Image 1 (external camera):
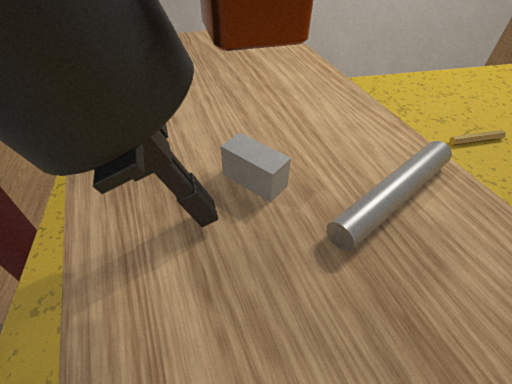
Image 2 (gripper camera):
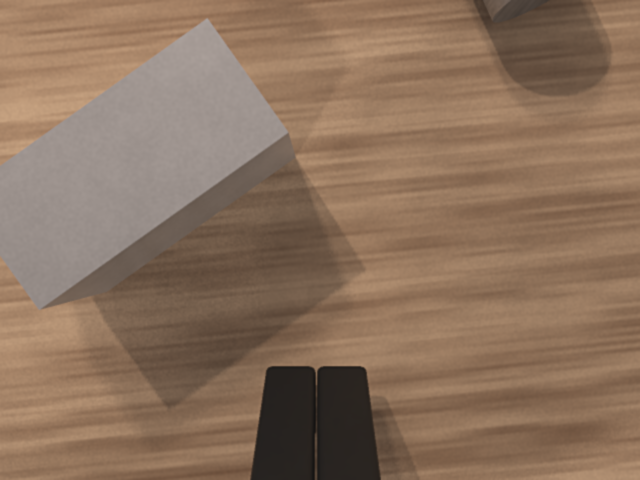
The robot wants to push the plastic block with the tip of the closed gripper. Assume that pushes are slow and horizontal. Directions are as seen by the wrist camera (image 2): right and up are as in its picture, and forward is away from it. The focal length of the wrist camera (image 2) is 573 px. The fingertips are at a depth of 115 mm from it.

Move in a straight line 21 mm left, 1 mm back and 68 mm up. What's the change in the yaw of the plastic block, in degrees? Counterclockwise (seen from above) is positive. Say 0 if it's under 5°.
54

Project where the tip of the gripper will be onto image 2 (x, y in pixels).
(209, 52)

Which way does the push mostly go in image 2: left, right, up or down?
up

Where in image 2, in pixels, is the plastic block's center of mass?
(150, 174)

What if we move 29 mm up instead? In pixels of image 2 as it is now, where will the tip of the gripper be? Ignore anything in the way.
(316, 249)
